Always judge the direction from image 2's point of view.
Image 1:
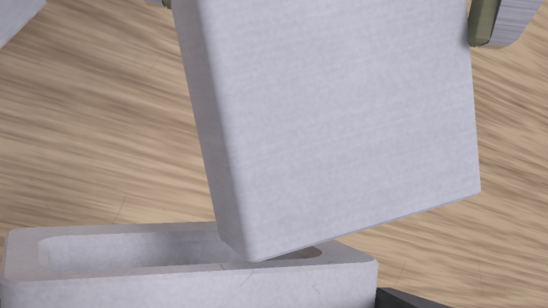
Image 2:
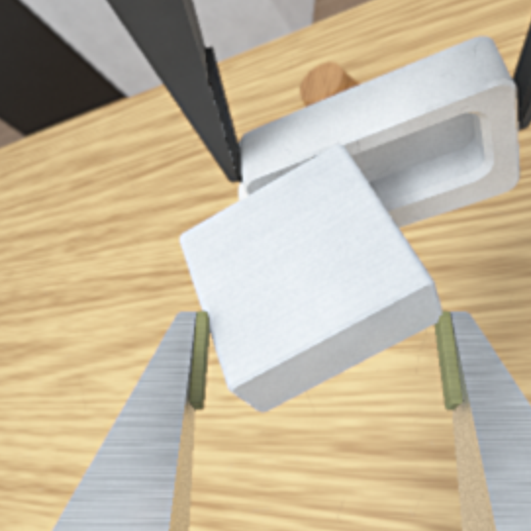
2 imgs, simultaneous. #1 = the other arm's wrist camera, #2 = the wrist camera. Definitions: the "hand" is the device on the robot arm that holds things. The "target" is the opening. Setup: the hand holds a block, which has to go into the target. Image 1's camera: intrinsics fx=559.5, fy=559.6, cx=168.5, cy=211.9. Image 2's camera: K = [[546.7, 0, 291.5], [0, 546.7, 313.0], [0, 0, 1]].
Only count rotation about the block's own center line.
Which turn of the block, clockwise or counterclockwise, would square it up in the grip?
Clockwise
